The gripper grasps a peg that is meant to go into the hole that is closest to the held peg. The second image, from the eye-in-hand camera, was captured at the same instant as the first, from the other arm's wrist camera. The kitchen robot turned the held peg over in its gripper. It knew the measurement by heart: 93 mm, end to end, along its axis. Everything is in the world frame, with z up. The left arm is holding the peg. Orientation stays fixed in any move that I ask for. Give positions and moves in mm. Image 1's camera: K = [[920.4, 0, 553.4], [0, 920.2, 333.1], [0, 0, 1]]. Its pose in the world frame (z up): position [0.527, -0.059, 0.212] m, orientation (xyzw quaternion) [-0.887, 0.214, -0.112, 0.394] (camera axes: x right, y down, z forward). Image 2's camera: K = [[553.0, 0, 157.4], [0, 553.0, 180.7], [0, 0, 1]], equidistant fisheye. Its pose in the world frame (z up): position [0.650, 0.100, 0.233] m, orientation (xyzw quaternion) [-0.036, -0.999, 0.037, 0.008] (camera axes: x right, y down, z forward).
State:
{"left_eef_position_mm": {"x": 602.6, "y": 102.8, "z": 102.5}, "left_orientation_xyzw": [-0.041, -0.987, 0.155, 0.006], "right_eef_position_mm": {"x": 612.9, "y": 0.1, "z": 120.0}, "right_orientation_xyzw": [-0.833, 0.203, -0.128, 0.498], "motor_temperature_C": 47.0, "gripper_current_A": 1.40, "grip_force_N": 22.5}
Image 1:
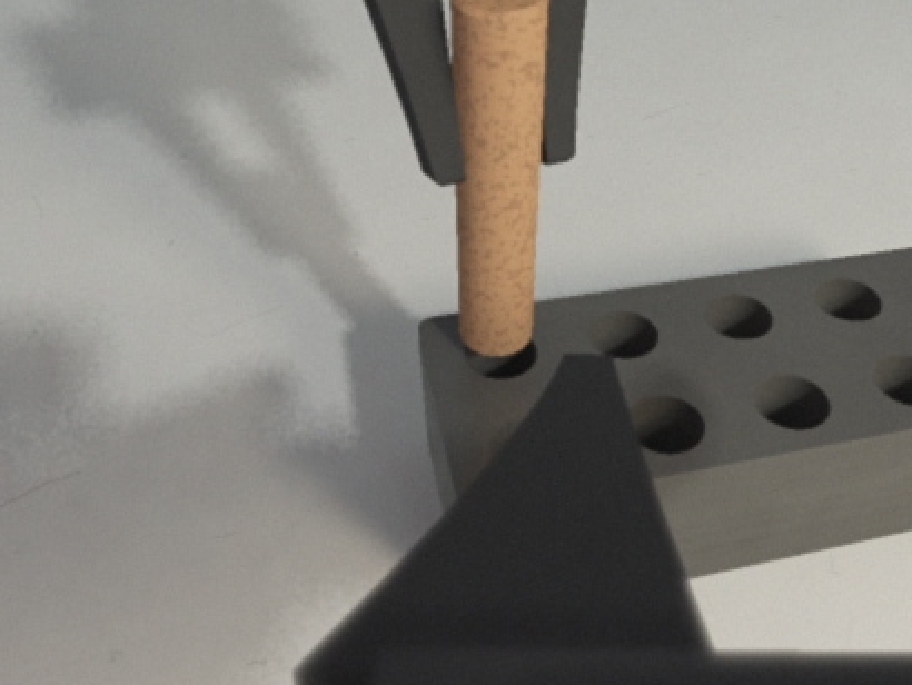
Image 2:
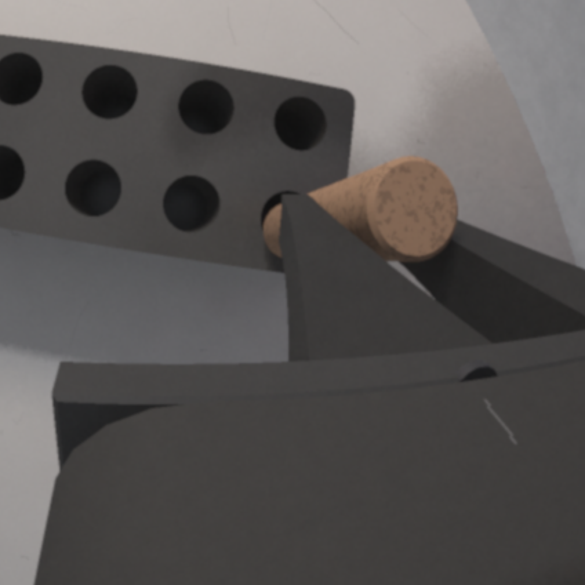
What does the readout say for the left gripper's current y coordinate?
102.8
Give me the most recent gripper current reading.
1.40 A
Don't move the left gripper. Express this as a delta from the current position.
{"x": 0.0, "y": 0.0, "z": 0.0}
